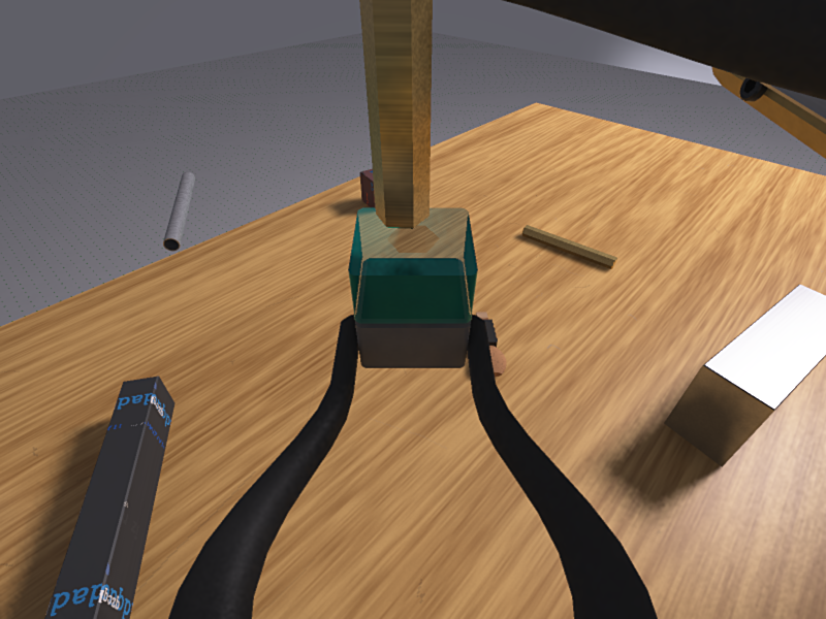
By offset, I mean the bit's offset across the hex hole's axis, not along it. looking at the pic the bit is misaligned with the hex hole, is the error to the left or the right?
to the left
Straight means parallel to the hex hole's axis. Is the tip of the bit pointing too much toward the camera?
Yes
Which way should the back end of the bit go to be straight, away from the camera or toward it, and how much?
Toward the camera, 3 degrees.
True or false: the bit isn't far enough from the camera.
True
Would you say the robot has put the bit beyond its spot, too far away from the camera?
No
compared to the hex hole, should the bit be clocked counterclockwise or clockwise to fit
counterclockwise
